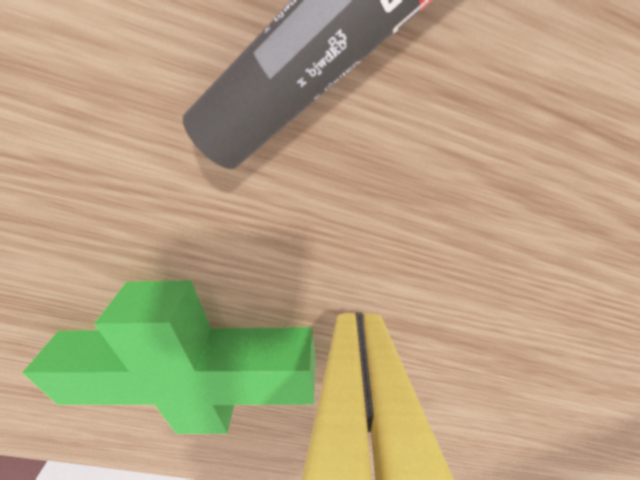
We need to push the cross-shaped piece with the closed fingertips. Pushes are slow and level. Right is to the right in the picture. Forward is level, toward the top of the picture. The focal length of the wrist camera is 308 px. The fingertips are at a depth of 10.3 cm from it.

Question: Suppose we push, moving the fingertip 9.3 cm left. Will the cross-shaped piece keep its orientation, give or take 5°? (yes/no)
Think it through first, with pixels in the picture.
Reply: The push goes from (358, 320) to (86, 316).
In the picture, it goes mostly left.
The center of mass is at (182, 366). Projected to the push's height, it's at (180, 371).
The push's line passes above the center of mass.
Pushing left, above the center of mass, turns it counterclockwise.
Answer: no

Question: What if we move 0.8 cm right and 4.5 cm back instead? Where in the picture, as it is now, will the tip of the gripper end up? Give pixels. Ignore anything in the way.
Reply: (369, 391)

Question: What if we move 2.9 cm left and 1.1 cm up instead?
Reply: (265, 346)
